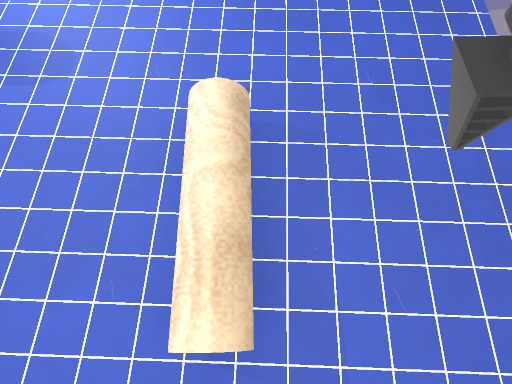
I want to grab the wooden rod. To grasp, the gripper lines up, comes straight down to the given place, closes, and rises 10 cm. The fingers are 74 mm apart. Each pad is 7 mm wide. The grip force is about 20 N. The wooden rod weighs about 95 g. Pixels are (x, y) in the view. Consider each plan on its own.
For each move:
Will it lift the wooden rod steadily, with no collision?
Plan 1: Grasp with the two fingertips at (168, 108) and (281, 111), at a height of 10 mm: Yes
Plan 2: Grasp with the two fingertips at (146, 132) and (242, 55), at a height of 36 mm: No
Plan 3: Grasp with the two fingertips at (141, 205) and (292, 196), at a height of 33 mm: No
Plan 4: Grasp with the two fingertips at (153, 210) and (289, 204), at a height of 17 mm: Yes
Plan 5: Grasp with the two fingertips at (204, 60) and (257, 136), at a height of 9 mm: No
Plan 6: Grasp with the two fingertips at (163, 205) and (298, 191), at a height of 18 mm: Yes
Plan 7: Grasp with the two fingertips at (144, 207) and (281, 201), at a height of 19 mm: Yes
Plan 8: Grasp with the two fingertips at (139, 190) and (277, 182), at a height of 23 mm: Yes
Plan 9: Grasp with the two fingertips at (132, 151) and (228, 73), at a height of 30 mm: No
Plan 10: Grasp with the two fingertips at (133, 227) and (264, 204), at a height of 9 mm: Yes
